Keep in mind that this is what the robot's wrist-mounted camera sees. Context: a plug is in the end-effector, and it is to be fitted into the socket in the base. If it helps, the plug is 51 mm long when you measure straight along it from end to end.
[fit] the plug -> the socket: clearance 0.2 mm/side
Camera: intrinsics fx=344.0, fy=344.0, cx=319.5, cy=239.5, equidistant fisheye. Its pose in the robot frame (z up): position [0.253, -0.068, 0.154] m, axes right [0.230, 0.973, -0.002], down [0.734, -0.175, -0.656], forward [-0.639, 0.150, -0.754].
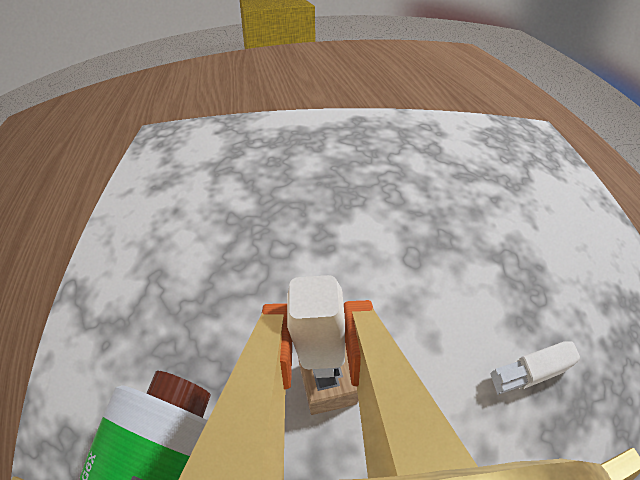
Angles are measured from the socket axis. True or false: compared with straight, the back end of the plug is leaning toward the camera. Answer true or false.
true

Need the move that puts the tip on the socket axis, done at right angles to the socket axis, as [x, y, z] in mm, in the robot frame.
[0.8, 0.0, 0.0]

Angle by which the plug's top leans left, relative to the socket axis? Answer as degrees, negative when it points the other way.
3

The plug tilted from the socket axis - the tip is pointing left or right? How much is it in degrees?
right, 3 degrees

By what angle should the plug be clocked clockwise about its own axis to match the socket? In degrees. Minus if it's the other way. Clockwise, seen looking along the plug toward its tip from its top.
-11

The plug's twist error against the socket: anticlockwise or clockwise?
The twist error is clockwise.

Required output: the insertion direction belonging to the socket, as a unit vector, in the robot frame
[0.00, 0.00, -1.00]

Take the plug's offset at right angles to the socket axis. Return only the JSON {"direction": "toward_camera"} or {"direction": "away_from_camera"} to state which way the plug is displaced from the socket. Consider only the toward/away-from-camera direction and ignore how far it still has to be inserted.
{"direction": "away_from_camera"}

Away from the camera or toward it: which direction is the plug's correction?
Toward the camera.
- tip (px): (324, 363)
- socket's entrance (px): (324, 372)
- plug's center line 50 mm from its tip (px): (313, 298)
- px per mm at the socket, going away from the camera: 2.3
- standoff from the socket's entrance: 0.9 cm
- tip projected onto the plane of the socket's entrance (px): (324, 370)
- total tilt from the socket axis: 4 degrees
